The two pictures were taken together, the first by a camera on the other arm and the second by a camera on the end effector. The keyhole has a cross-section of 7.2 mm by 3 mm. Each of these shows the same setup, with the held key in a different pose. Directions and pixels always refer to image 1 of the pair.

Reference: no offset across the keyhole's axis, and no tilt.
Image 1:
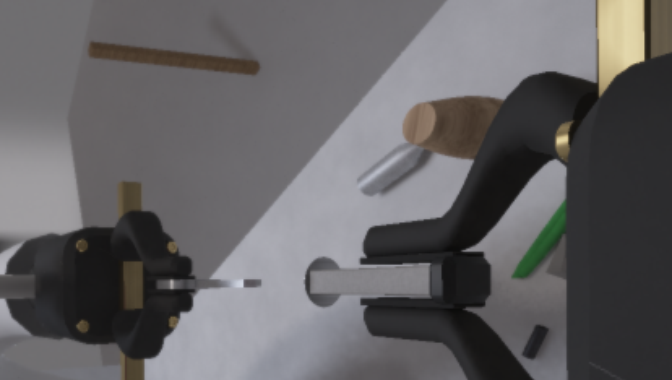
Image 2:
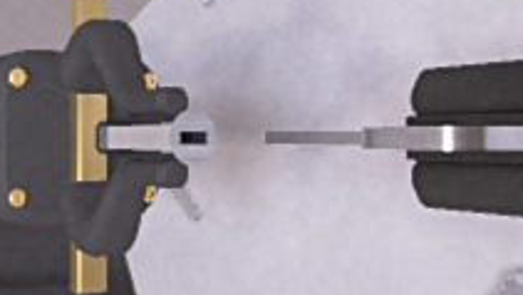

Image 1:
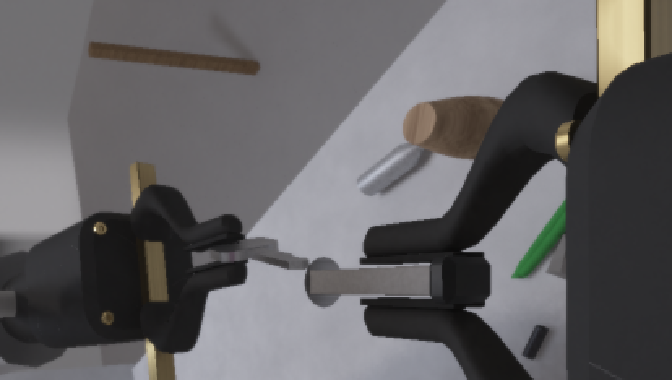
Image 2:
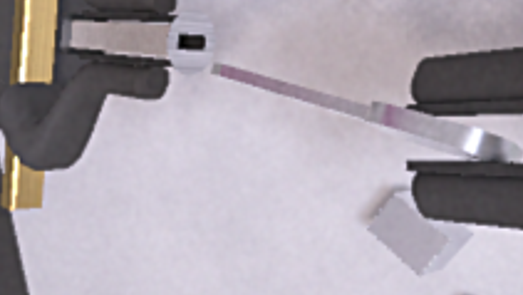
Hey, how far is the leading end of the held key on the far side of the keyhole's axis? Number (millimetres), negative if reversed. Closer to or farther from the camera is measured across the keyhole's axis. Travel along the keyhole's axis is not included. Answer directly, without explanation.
0.3
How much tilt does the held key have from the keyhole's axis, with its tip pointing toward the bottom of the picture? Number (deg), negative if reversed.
9.4
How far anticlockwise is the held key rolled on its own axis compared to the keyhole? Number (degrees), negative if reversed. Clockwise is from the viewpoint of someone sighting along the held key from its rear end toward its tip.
-12.8
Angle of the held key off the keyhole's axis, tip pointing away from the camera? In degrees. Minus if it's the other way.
-13.3
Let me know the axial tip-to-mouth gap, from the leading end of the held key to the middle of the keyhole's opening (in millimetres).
6.2 mm

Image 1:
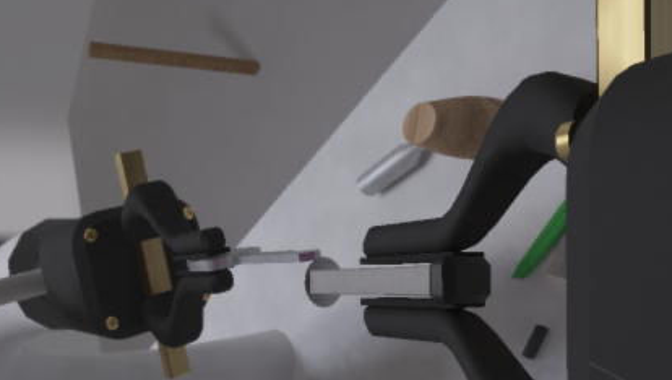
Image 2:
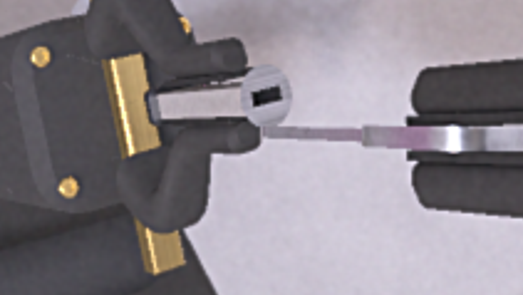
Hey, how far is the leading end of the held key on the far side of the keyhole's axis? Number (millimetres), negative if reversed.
-1.6
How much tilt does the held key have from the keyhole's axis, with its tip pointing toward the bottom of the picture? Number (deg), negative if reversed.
1.6
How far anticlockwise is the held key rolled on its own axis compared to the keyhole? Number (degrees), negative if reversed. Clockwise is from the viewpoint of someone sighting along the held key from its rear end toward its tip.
-13.3
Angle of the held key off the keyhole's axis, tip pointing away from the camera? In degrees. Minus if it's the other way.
-0.3
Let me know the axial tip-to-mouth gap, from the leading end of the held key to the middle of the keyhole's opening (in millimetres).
0.2 mm

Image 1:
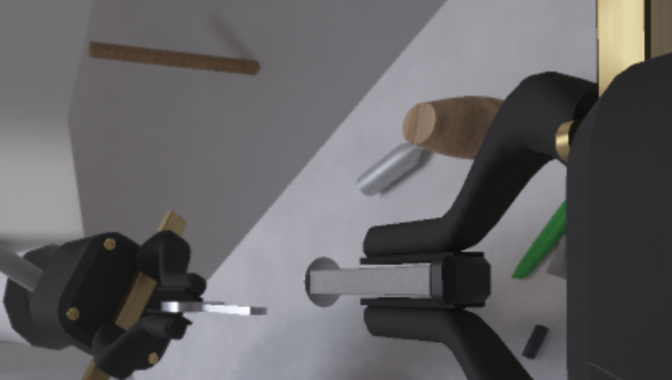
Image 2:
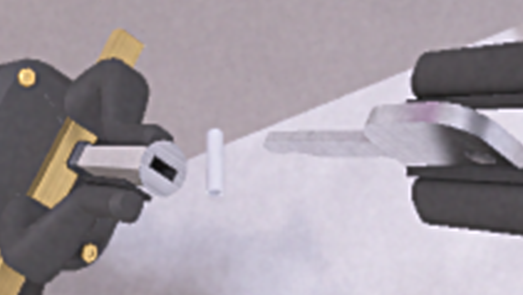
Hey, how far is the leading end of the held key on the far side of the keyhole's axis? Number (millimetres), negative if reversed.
3.3
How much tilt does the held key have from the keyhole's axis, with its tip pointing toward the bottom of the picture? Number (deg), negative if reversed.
0.3
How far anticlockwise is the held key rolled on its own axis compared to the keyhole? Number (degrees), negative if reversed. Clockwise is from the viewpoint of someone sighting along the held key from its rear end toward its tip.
0.6
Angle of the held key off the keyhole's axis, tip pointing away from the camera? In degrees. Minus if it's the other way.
0.7
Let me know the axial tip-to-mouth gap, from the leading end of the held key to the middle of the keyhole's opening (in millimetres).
26.2 mm

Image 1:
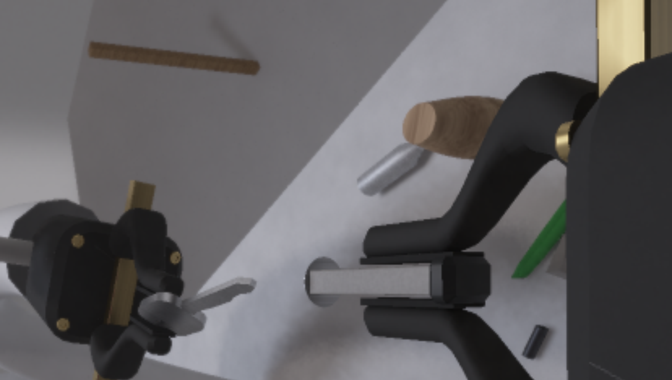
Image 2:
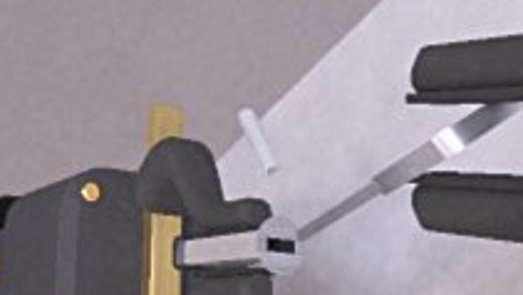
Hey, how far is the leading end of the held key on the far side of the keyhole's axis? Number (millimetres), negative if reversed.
-8.2
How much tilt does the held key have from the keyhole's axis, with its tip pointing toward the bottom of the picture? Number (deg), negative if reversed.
-14.9
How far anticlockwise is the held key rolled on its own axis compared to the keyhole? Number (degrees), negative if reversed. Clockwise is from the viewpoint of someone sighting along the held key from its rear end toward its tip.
32.0
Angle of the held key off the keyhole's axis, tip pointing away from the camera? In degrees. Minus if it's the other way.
5.8
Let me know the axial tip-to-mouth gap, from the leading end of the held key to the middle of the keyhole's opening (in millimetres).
16.8 mm

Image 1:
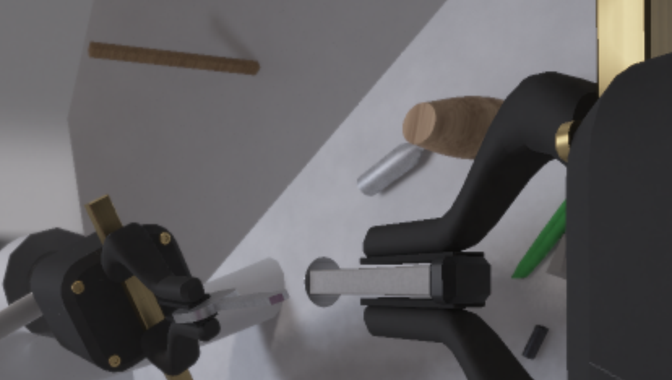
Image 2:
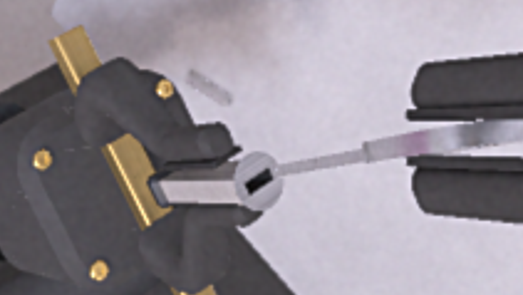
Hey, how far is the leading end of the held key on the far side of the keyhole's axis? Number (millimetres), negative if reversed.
-2.2
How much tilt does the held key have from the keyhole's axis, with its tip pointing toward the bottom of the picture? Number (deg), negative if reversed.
-5.7
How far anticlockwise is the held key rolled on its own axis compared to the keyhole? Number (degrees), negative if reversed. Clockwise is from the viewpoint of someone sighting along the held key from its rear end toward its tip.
-22.8
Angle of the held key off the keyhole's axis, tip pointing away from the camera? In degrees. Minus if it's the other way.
-0.7
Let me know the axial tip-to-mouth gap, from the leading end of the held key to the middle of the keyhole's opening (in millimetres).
11.1 mm
